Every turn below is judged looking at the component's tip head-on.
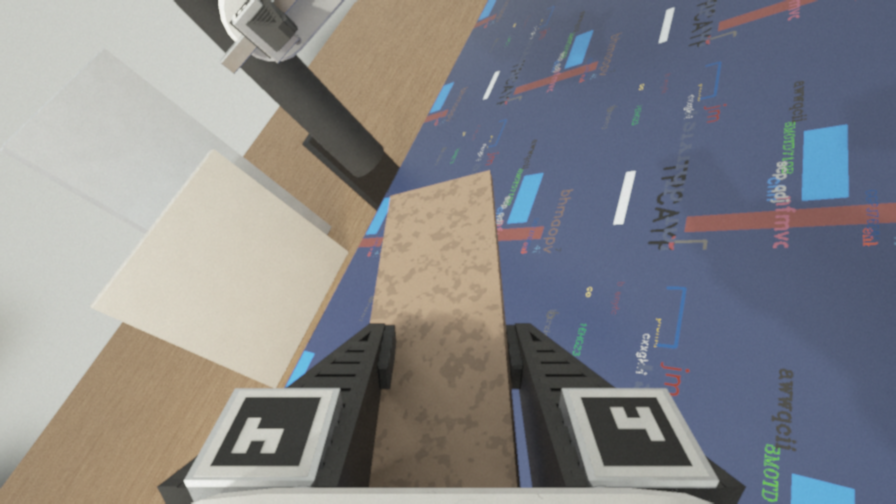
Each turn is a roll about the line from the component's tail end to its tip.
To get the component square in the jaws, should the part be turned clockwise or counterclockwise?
Counterclockwise
